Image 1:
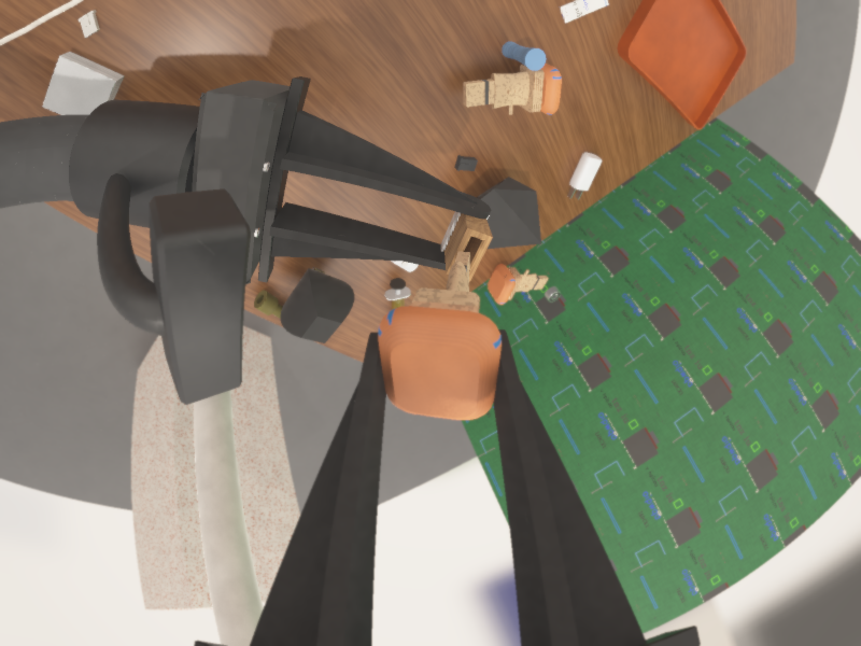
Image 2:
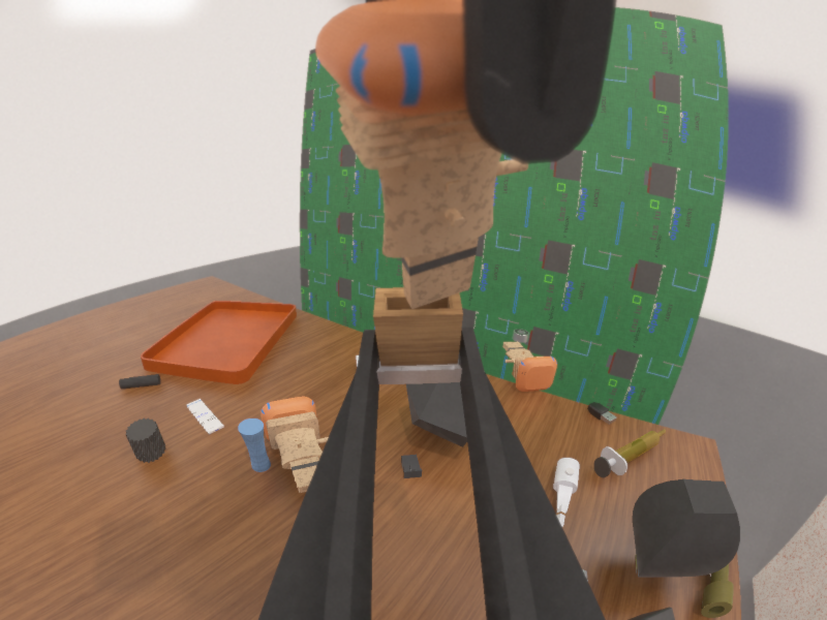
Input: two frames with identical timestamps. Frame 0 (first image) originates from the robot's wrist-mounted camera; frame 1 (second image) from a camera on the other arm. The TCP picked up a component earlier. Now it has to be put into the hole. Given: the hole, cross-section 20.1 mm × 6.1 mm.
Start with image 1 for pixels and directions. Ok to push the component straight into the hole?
No. Swing the component's back end 10 degrees right and 6 degrees away from the camera, pivoting on its tip. Roll it 21 degrees clockwise, as seen from its back end. Move the component 4 mm right and 5 mm towards the camera. Then guide it straight in.
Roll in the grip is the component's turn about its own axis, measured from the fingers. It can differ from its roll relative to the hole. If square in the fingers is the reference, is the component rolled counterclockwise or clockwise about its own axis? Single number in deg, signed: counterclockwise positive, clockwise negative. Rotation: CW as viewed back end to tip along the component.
0
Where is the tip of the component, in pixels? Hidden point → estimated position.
(463, 269)
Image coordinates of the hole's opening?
(468, 255)
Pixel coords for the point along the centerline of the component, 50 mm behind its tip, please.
(448, 328)
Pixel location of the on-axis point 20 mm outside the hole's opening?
(472, 277)
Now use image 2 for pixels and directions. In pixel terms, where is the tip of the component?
(437, 292)
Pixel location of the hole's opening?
(417, 300)
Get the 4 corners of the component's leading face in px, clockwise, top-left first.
(405, 295), (460, 277), (468, 289), (412, 309)
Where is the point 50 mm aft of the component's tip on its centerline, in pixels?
(444, 147)
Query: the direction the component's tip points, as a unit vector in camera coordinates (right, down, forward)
[0.00, 0.57, 0.82]
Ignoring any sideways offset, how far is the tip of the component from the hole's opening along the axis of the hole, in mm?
4 mm
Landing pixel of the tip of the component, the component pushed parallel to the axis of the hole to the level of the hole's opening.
(437, 301)
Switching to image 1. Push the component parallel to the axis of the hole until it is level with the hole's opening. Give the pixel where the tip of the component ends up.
(463, 265)
